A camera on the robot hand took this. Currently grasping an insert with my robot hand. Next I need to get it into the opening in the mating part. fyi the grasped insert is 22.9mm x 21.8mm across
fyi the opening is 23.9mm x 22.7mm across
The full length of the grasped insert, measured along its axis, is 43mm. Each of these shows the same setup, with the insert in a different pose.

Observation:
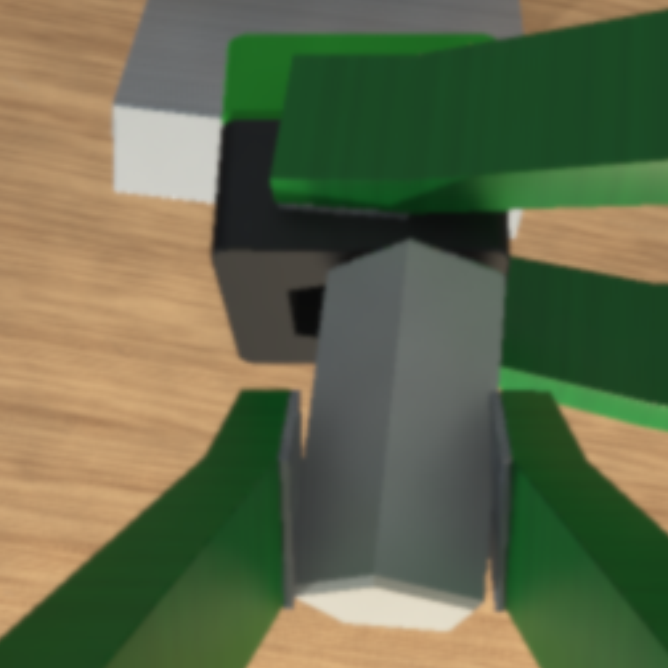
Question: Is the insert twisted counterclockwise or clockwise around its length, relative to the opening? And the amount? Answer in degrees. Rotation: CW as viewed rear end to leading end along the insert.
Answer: counterclockwise, 25 deg
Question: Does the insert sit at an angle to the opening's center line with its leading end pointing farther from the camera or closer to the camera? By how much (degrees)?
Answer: 0 deg
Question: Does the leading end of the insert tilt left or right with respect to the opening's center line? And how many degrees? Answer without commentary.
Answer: right, 5 deg
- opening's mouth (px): (362, 313)
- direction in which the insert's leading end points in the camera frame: [0.11, -0.89, 0.45]
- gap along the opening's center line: 1.3 mm

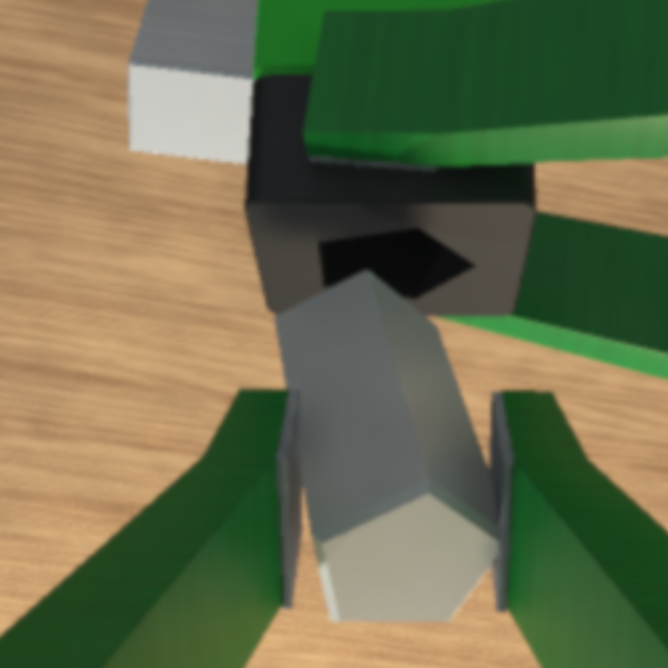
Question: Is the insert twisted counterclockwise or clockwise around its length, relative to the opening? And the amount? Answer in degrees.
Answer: counterclockwise, 4 deg
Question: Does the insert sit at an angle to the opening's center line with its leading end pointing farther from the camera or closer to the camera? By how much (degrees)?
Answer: farther, 32 deg
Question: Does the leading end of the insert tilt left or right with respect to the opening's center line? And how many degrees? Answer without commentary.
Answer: left, 10 deg
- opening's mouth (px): (390, 265)
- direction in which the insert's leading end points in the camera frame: [-0.15, -0.55, 0.82]
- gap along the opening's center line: 12.6 mm

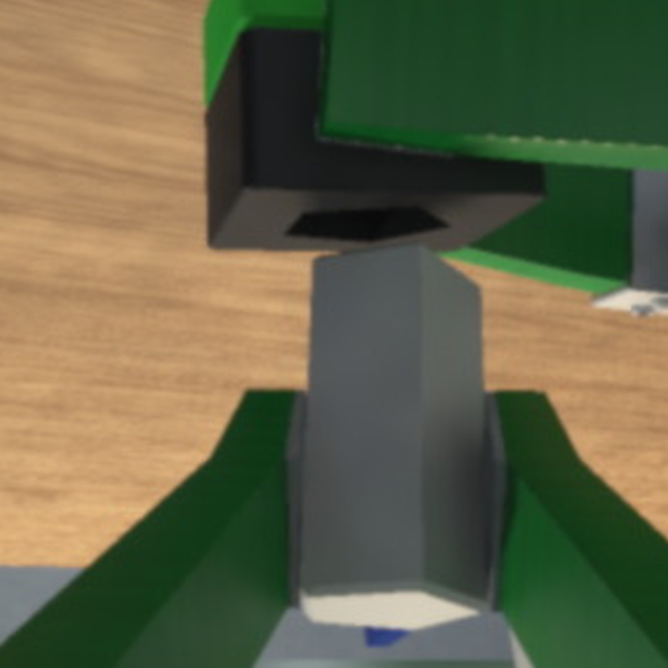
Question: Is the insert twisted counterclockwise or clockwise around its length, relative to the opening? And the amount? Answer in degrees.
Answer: counterclockwise, 15 deg
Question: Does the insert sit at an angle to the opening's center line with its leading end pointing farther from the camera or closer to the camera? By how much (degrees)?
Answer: farther, 18 deg
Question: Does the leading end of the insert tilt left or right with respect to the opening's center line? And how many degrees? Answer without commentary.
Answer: right, 3 deg
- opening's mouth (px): (365, 225)
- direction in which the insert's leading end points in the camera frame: [0.02, -0.89, 0.45]
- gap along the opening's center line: 8.2 mm

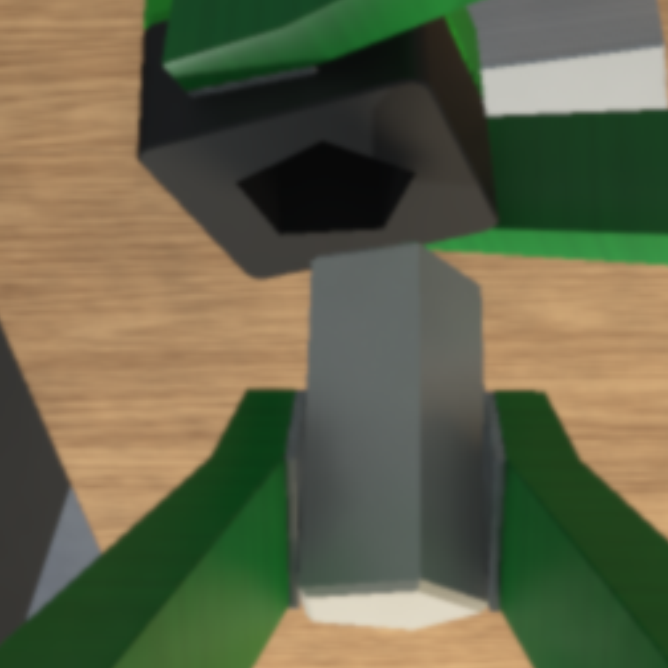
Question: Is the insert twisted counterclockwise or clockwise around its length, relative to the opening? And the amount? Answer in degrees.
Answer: clockwise, 18 deg
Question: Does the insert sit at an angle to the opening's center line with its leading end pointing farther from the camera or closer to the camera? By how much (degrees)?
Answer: closer, 1 deg
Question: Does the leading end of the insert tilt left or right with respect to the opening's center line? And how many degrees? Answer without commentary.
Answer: right, 4 deg
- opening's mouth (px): (327, 193)
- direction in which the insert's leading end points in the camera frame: [0.02, -0.89, 0.45]
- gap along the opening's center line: 12.0 mm

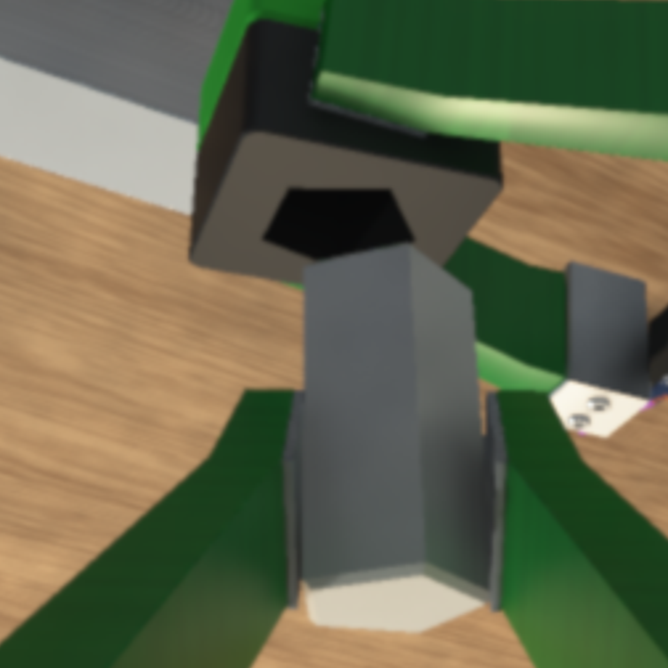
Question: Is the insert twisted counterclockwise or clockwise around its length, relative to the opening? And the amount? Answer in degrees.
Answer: counterclockwise, 21 deg
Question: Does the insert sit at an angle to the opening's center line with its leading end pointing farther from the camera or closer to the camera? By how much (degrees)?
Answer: farther, 2 deg
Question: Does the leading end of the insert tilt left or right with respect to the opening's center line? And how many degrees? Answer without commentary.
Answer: left, 1 deg
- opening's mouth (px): (338, 226)
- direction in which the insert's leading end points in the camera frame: [-0.02, -0.85, 0.53]
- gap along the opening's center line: 18.7 mm

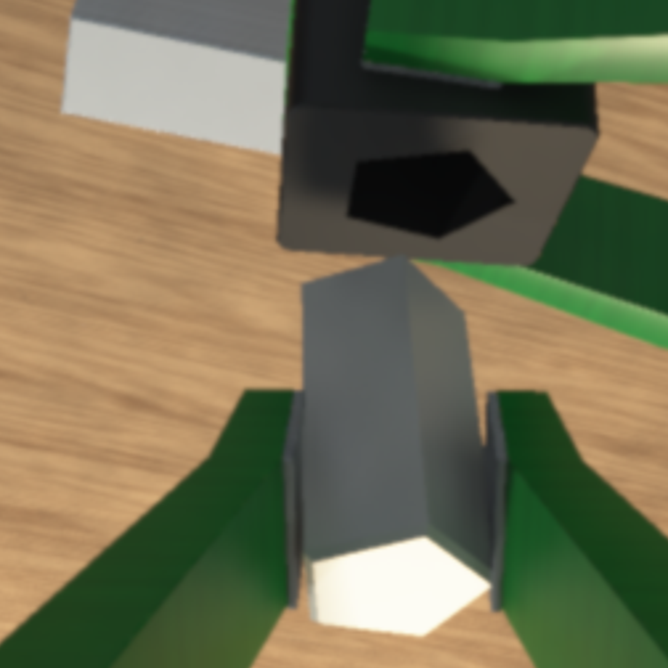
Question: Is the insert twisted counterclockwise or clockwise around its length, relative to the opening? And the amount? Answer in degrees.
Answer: counterclockwise, 8 deg
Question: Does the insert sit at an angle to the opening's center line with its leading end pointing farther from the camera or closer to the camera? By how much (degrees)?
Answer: farther, 18 deg
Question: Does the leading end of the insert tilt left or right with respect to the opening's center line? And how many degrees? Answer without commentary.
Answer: left, 4 deg
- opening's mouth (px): (425, 195)
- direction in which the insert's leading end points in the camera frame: [-0.04, -0.71, 0.70]
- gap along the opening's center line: 13.7 mm

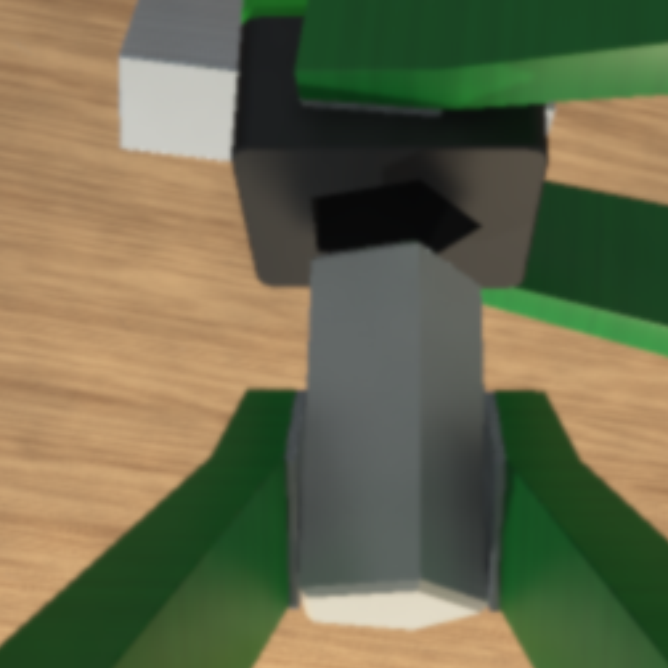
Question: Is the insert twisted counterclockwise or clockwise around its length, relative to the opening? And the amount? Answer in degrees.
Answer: 0 deg
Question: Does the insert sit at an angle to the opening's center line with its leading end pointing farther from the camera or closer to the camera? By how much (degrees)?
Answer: 0 deg
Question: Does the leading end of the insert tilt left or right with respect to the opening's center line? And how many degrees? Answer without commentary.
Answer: 0 deg
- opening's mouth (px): (389, 226)
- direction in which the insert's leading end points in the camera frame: [0.02, -0.89, 0.45]
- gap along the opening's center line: 7.9 mm

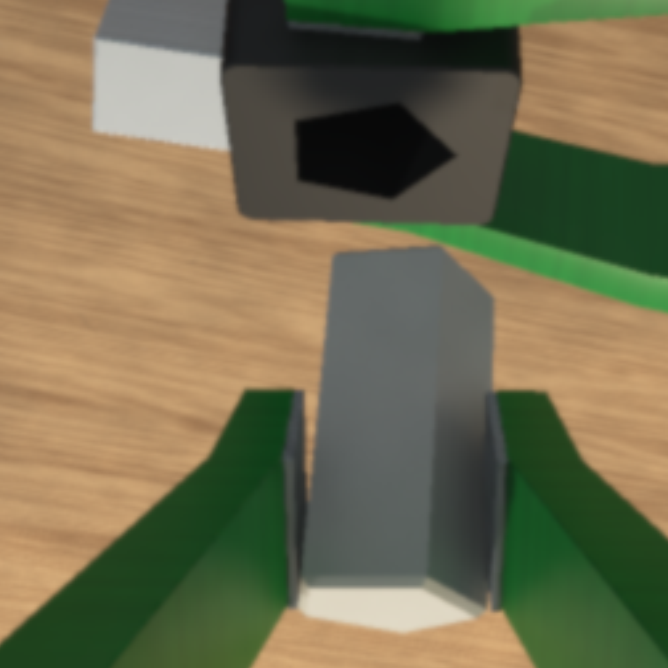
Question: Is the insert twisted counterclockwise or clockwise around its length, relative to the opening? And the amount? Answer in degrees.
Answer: clockwise, 3 deg
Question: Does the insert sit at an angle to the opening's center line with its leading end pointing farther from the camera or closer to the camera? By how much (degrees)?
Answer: 0 deg
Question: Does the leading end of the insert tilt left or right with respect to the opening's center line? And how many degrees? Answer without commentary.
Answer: right, 3 deg
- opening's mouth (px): (368, 153)
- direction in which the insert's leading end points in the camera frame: [0.08, -0.88, 0.48]
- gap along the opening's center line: 20.6 mm
